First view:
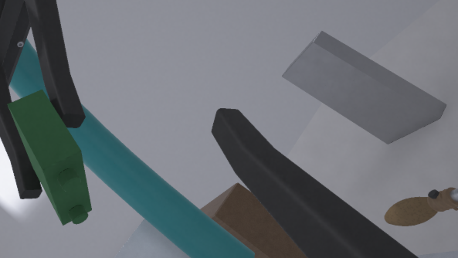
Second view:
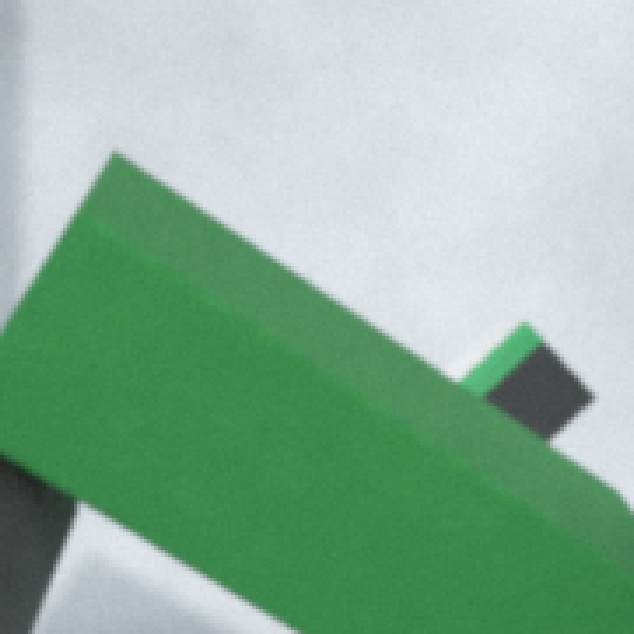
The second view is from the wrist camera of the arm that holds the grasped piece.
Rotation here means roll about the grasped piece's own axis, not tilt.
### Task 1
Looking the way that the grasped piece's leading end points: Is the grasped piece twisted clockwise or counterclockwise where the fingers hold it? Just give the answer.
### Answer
Clockwise
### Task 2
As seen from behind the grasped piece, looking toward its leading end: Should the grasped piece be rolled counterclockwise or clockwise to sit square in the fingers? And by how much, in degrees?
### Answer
Counterclockwise, 30 degrees
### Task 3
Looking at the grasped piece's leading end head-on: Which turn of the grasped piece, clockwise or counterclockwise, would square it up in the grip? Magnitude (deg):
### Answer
Clockwise, 30 degrees
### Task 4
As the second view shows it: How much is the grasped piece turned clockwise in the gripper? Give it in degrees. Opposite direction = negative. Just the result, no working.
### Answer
30
